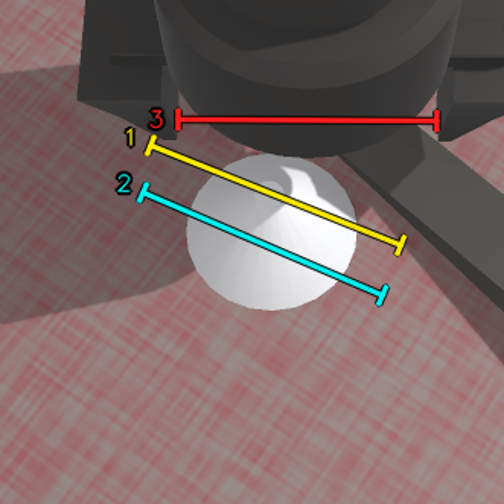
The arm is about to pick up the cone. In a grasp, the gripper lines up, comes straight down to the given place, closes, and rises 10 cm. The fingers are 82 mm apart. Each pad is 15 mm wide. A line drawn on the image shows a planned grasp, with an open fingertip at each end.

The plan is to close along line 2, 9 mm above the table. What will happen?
It slips out of the fingers as they lift.
